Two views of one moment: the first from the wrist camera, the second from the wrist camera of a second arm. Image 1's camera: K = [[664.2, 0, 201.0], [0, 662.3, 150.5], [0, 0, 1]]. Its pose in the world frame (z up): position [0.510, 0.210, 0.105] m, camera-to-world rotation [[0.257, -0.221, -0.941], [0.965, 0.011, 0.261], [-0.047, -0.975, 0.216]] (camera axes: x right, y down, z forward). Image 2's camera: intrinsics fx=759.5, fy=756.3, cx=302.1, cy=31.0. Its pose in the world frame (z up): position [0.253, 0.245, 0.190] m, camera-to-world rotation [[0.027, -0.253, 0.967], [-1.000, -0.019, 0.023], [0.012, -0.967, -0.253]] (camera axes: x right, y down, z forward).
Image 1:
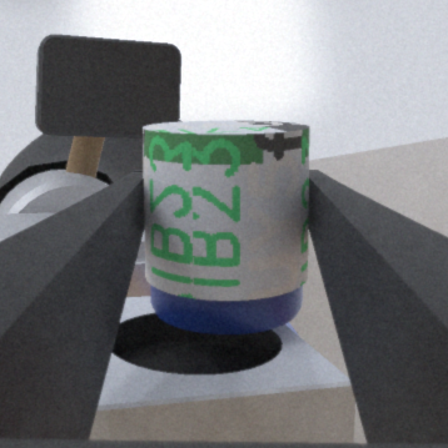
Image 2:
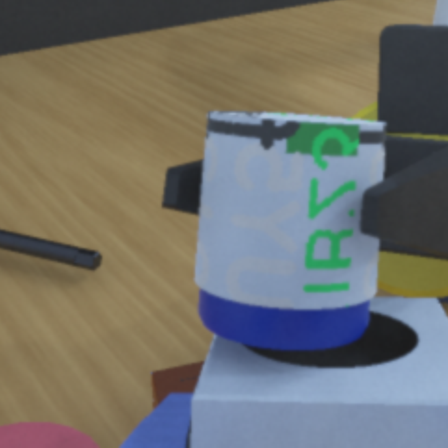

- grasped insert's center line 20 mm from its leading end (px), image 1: (226, 212)
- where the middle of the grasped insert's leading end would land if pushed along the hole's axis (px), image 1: (225, 325)
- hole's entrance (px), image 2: (328, 333)
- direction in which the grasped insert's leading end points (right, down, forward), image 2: [-0.07, 0.99, -0.08]
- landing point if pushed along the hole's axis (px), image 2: (282, 343)
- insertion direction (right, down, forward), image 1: [-0.03, 1.00, 0.08]
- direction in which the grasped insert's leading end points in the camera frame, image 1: [0.01, 0.99, 0.12]

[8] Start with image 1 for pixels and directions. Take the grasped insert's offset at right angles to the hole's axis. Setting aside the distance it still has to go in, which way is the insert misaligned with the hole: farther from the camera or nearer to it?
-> Farther

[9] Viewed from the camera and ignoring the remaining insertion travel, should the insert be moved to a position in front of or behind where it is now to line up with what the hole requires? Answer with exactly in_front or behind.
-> in_front
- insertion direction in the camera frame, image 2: [-0.02, 1.00, -0.05]
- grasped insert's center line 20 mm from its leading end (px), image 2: (290, 212)

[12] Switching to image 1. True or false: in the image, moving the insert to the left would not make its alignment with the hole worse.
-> True

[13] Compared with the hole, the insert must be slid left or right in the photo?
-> Left
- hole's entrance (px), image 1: (193, 338)
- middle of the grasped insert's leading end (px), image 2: (282, 321)

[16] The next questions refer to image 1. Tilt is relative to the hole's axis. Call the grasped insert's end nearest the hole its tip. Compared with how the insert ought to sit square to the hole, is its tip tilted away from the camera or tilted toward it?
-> Away from the camera

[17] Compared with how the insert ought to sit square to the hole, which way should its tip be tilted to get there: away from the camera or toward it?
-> Toward it
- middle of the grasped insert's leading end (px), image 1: (226, 306)
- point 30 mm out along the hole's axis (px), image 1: (198, 187)
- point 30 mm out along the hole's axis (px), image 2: (330, 176)

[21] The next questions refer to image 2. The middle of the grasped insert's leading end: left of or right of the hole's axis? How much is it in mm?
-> 8.5 mm left

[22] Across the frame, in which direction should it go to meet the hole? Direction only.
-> right
